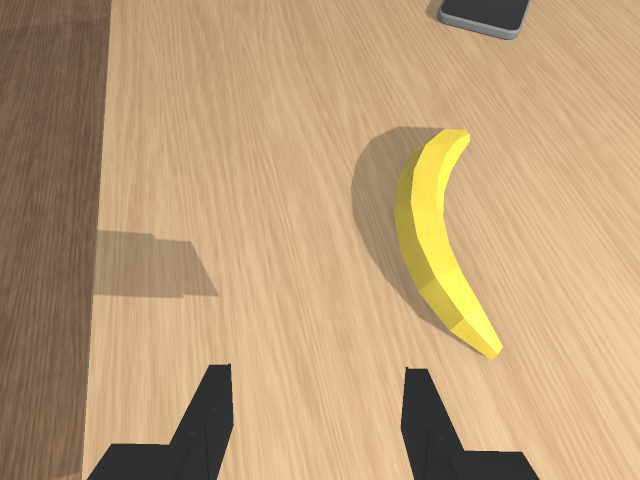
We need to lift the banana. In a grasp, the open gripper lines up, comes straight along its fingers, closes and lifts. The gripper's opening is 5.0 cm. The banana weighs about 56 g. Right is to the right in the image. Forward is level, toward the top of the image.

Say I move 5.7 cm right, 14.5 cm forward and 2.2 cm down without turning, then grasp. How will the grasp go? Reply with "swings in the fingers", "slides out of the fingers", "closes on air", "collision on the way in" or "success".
closes on air

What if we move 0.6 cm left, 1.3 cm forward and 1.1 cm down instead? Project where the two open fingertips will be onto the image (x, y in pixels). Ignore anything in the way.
(224, 356) and (373, 359)

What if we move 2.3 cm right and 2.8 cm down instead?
(310, 406) and (451, 409)

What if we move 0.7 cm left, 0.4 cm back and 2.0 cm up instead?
(184, 400) and (392, 405)

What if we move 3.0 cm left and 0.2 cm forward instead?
(132, 388) and (302, 391)
